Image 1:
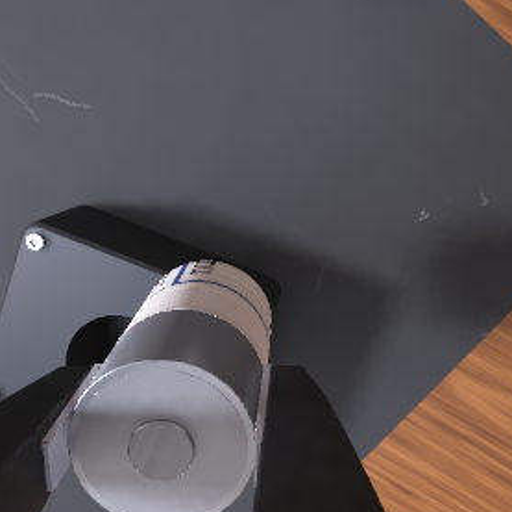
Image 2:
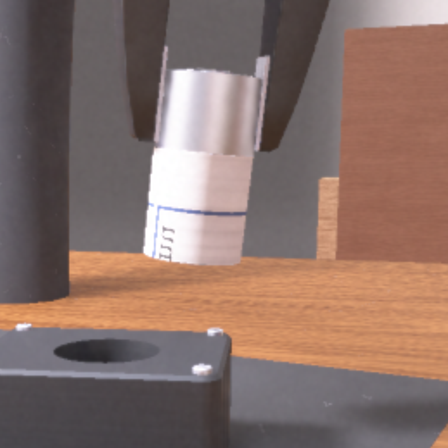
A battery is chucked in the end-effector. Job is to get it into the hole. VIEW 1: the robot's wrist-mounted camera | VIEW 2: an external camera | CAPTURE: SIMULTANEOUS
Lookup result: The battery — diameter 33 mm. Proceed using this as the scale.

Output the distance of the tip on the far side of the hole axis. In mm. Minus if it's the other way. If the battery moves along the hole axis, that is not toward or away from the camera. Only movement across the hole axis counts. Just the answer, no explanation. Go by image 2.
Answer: 31

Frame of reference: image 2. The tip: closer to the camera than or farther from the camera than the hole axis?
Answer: farther

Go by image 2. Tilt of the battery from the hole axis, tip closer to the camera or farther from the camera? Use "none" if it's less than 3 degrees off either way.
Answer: none

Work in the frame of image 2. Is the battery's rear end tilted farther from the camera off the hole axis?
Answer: no
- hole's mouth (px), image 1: (119, 368)
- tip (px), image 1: (208, 321)
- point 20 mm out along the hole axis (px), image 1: (94, 395)
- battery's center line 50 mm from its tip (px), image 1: (173, 416)
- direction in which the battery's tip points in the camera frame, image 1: [-0.03, -0.26, 0.96]
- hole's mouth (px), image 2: (106, 350)
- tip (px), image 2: (192, 257)
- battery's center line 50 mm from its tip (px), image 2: (208, 108)
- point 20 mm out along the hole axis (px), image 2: (106, 287)
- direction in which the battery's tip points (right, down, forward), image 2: [-0.09, 0.97, 0.23]
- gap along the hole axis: 25 mm
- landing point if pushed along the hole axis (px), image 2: (191, 330)
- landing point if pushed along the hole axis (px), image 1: (228, 294)

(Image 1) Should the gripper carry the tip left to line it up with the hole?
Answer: yes

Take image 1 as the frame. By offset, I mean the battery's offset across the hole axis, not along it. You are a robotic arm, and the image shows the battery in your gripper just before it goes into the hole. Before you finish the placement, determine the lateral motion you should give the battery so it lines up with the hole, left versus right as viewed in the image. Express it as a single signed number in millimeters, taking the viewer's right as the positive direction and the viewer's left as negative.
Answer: -34 mm
